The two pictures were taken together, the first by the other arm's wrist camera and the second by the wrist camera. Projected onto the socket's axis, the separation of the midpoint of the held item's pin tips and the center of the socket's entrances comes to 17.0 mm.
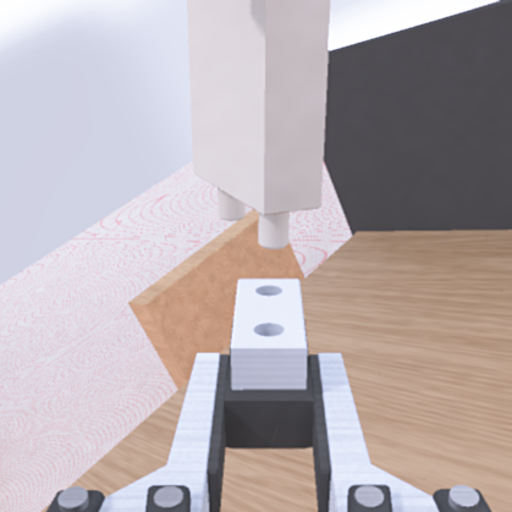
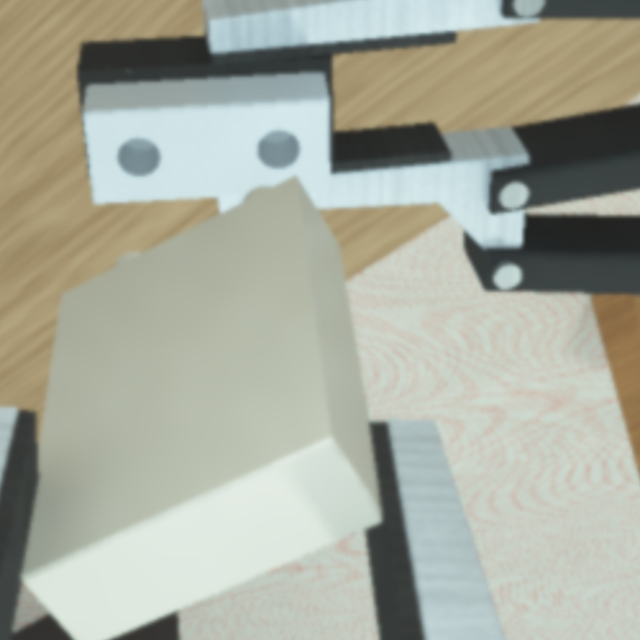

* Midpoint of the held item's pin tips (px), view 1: [251, 230]
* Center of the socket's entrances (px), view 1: [268, 308]
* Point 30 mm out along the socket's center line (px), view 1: [268, 169]
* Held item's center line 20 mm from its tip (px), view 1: [251, 132]
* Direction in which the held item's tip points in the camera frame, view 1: [-0.02, 0.91, 0.41]
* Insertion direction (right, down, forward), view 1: [0.00, 0.91, 0.41]
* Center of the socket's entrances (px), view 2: [208, 153]
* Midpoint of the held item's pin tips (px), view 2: [198, 235]
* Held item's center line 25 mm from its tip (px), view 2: [199, 339]
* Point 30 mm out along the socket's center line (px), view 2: [211, 262]
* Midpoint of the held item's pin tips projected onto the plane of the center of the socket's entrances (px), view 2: [198, 176]
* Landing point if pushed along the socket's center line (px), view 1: [252, 305]
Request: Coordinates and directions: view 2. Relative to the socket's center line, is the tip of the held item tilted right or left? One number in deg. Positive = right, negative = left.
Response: 0.0
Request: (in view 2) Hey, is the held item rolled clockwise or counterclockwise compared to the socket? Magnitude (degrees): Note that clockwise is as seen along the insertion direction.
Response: 26.7 degrees counterclockwise
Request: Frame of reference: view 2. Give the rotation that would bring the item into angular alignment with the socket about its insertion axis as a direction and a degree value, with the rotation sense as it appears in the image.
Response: clockwise 26.7 deg
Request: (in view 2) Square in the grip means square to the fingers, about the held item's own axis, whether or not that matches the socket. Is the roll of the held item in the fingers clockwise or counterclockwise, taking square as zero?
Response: Counterclockwise
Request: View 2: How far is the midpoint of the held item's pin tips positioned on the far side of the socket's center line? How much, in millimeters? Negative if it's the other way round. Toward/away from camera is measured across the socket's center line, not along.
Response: 3.7
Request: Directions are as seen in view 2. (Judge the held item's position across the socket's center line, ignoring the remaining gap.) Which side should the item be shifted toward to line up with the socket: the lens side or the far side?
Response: the lens side
